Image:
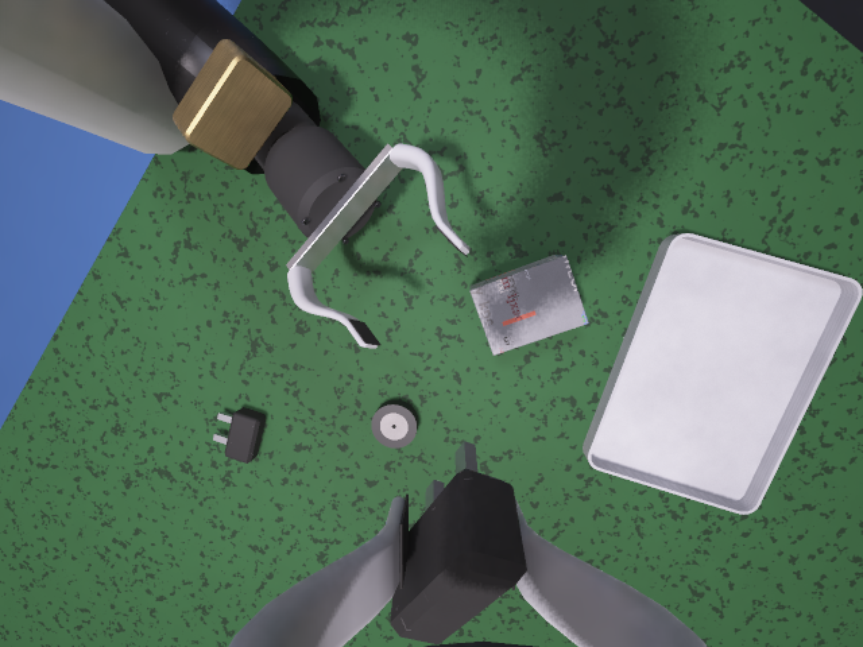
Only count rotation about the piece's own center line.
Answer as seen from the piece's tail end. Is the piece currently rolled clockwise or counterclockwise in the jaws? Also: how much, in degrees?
27° clockwise
